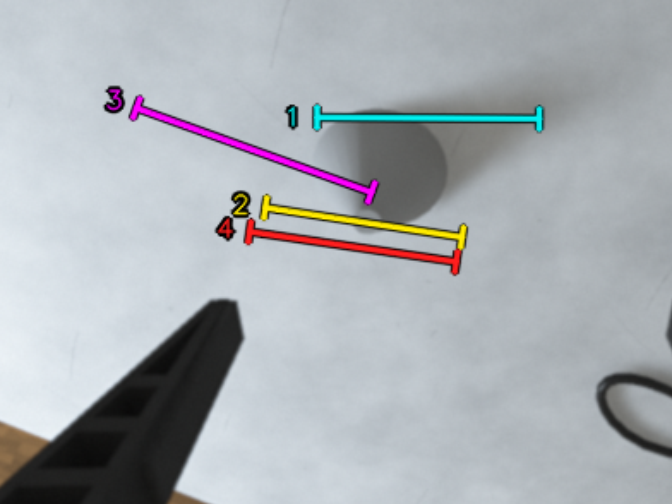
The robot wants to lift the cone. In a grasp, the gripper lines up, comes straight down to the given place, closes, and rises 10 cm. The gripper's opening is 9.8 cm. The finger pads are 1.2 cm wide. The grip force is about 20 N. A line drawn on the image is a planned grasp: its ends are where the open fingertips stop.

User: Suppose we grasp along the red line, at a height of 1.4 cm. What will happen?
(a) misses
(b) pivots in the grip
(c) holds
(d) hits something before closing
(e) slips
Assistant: a
